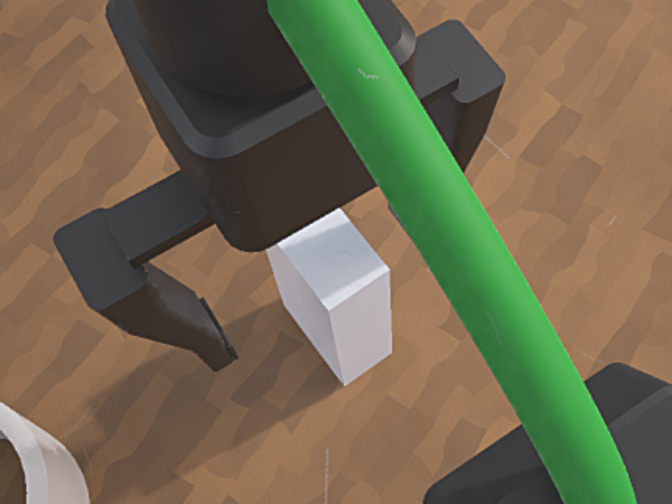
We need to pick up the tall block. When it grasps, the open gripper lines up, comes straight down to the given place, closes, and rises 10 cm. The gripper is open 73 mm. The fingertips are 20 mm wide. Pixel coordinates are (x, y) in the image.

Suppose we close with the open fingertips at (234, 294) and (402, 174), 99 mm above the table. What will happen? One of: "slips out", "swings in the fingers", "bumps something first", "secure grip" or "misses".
misses
